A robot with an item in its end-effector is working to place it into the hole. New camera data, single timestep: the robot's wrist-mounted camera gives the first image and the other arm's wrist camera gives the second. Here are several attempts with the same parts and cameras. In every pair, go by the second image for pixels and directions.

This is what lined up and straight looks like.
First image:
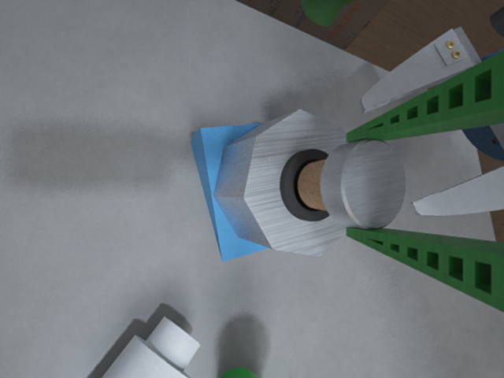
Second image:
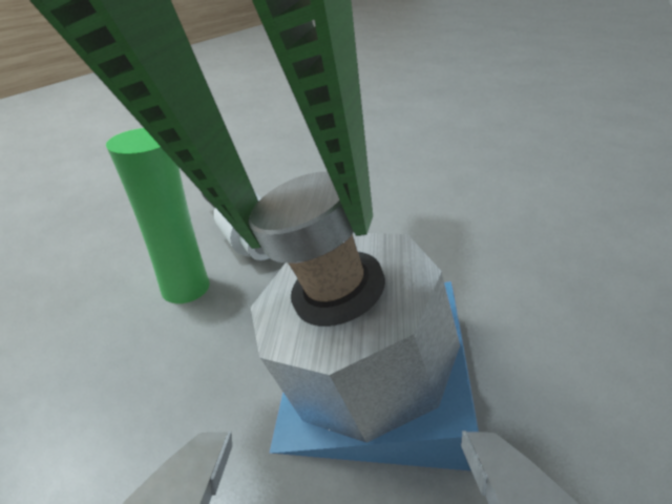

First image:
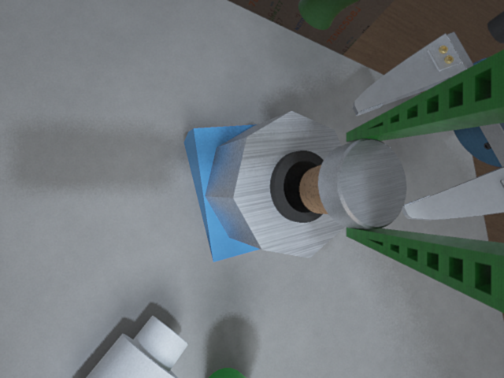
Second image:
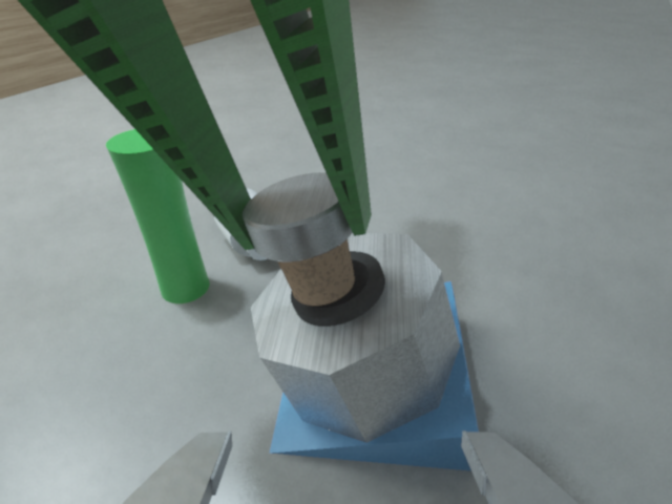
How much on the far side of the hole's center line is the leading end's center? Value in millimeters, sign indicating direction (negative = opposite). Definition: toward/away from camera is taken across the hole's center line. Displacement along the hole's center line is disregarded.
-3.9
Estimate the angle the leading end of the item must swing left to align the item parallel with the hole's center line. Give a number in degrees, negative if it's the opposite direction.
-6.0
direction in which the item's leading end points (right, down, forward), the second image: [0.23, 0.81, 0.54]

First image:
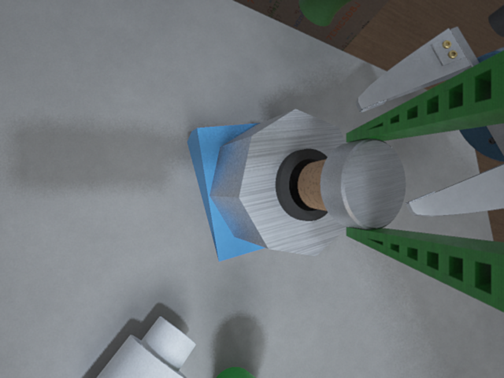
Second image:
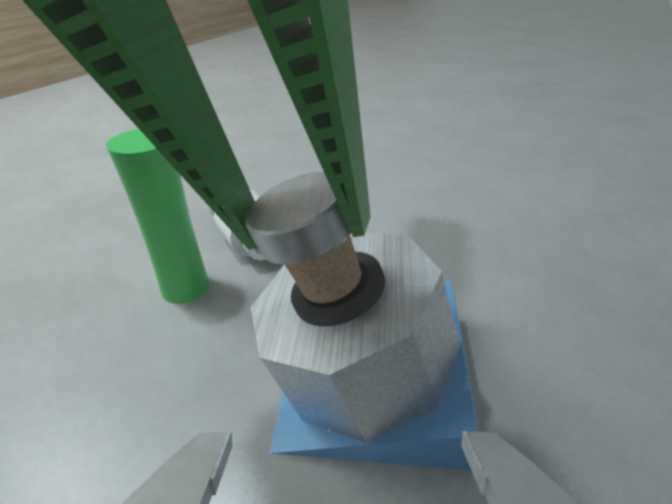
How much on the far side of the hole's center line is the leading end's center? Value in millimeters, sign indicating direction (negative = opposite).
-1.6
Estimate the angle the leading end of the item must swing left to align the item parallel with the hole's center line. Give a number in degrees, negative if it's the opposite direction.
0.0
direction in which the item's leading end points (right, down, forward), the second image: [0.32, 0.77, 0.56]
